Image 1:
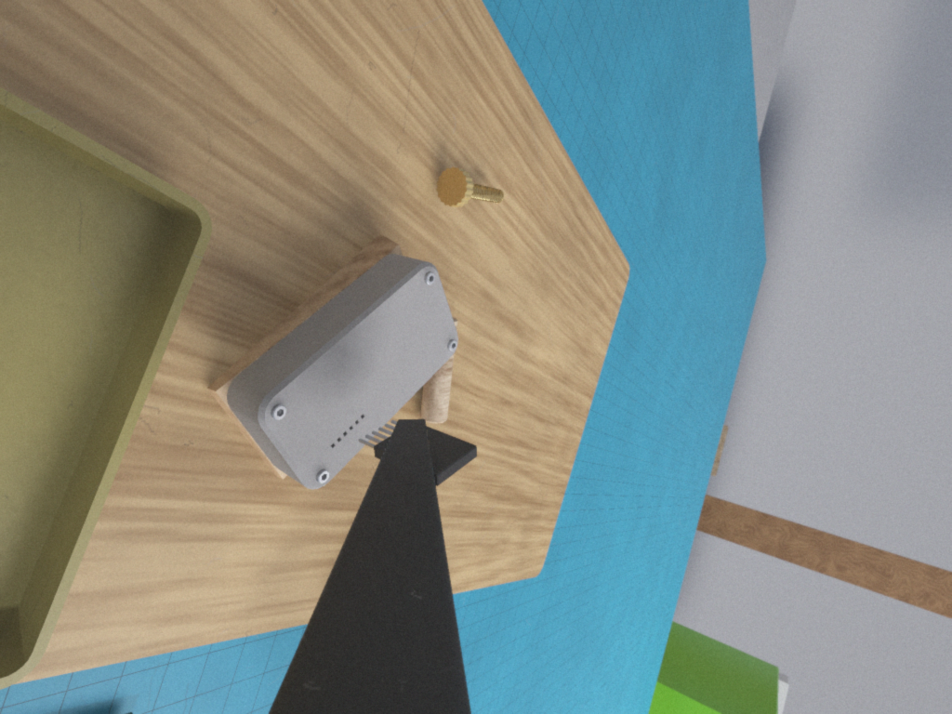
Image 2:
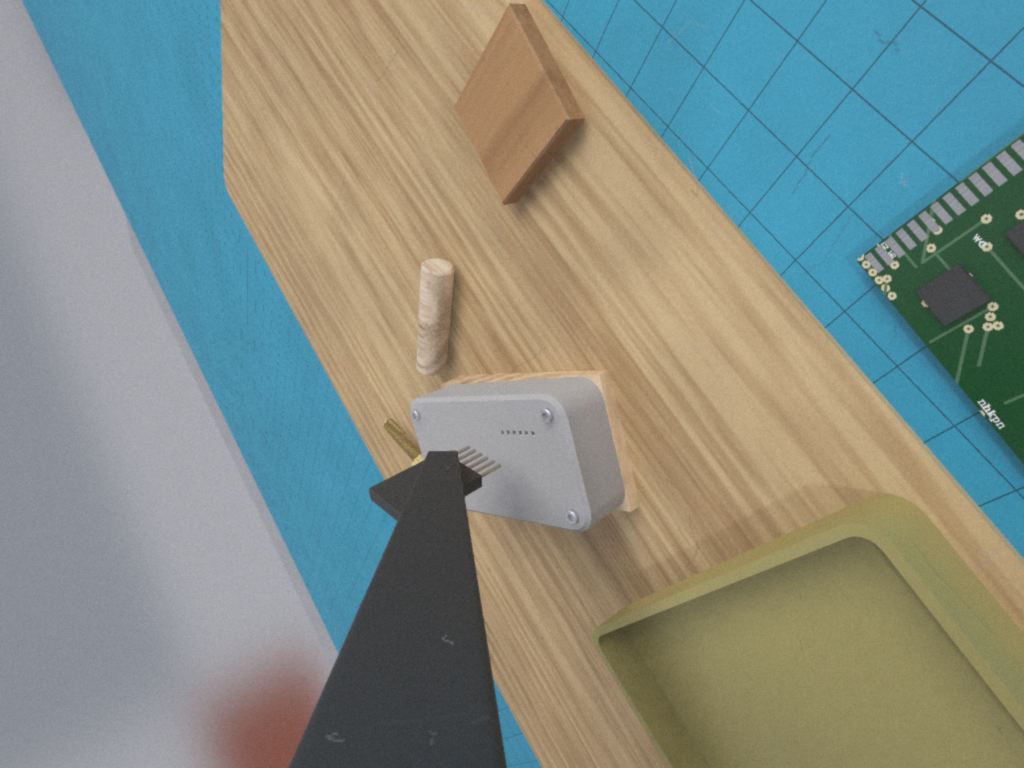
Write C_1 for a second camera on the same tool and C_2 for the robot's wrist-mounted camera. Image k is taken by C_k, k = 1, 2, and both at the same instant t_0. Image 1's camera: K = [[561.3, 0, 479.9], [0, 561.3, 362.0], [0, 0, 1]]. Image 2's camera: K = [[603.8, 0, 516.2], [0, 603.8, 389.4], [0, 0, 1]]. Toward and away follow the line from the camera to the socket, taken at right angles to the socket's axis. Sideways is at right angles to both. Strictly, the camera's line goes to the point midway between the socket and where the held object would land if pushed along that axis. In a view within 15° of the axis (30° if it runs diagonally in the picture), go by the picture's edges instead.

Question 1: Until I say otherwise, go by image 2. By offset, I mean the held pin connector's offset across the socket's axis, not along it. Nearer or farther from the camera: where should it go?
nearer
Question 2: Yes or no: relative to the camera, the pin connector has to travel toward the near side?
Yes
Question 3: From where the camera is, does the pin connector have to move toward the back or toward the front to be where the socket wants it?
front
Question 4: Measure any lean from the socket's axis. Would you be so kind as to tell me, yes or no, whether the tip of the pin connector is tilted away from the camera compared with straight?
No
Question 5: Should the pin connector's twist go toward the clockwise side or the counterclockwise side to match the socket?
counterclockwise
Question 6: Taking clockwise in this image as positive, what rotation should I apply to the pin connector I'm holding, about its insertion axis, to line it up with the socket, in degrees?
-21°
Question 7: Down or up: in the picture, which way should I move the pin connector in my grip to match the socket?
up
